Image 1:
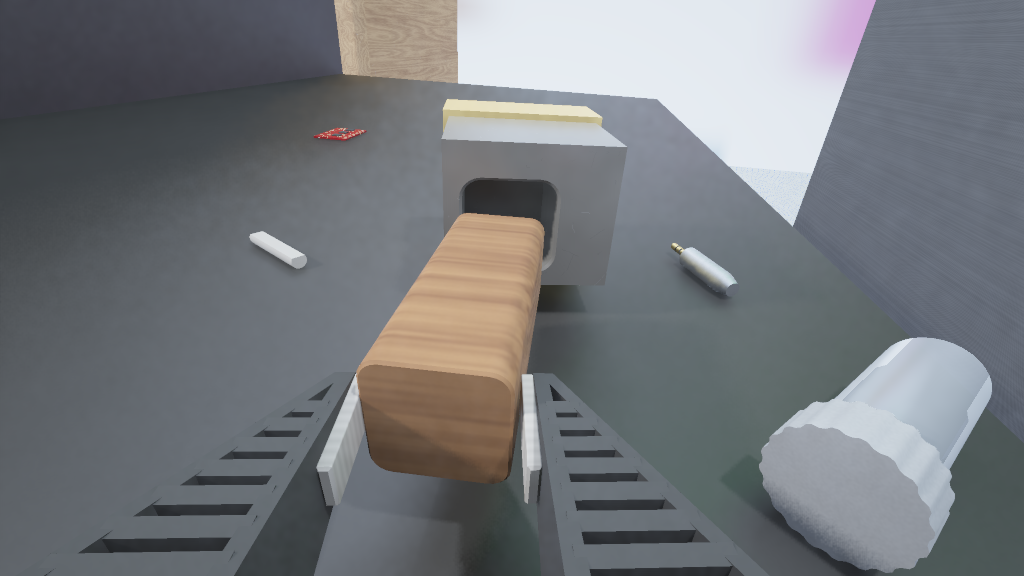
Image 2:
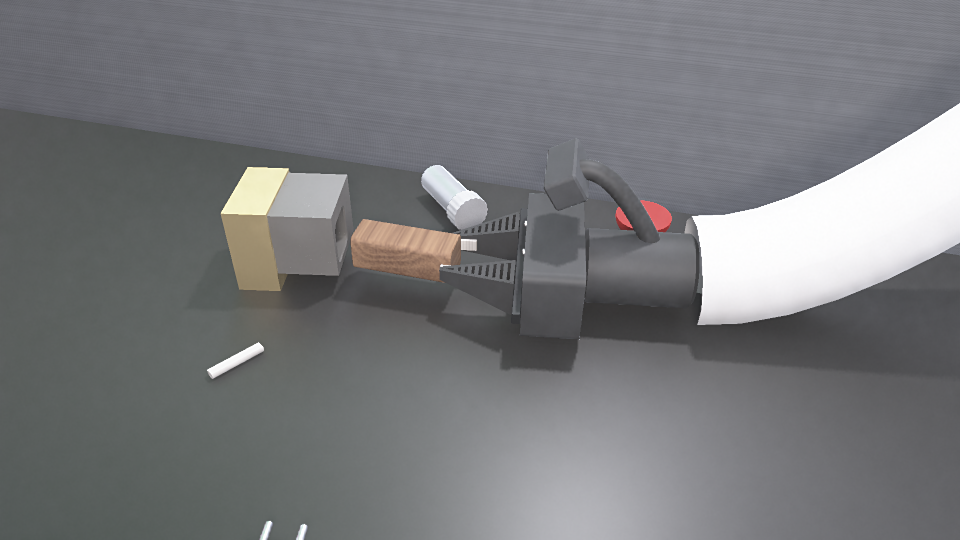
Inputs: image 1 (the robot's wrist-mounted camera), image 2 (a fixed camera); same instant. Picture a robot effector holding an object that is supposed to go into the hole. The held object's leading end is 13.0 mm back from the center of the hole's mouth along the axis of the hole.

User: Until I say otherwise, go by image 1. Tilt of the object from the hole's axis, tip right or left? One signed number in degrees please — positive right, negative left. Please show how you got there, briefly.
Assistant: Tip at (499, 256)
50 mm back along its center line: (466, 346)
If it were straight, that would be at (508, 346)
The difference has a component of 41.7 px left
At about 4.27 px/mm, that's 41.7 / 4.27 = 9.8 mm
Its back end leans asin(9.8 / 50) = 11° that way, so its tip points right
So: 11

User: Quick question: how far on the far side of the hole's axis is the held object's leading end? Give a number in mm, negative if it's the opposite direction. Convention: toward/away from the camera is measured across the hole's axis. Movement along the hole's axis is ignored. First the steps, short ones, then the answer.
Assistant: Image 1: tip at (499, 256), hole at (509, 227)
Image 2: tip at (358, 242), hole at (341, 233)
Let g be the gap along the axis, d the offset away from image 1's camera, and s the offset to the right in image 1
s ≈ -4.7 mm
In image 1 it looks 8.6 mm out along the axis: 0.37 g + 0.93 d + 0.04 s = 8.6
In image 2 it looks 12.7 mm out along the axis: 0.98 g + 0.15 d + 0.15 s = 12.7
Solving: g = 13.0 mm, d = 4.3 mm
So: 4.3

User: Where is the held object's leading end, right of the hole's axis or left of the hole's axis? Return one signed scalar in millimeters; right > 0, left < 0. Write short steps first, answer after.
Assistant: Tip at (499, 256), hole at (509, 227)
Gap along the axis ≈ 13.0 mm
Pushed straight in, it lands at (497, 240)
Its miss has a component of 13.3 px left
Scale that way ≈ 2.85 px/mm
Offset = 13.3 / 2.85 = 4.7 mm
So: -4.7

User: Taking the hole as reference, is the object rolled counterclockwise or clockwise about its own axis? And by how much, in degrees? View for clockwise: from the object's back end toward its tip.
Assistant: Counterclockwise, 1°
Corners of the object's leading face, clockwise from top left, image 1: (456, 213), (543, 220), (537, 296), (458, 288)
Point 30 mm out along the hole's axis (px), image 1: (515, 265)
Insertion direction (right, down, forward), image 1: [-0.09, -0.49, 0.87]
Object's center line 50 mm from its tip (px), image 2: (422, 253)
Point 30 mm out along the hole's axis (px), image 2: (381, 235)
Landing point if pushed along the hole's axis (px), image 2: (341, 242)
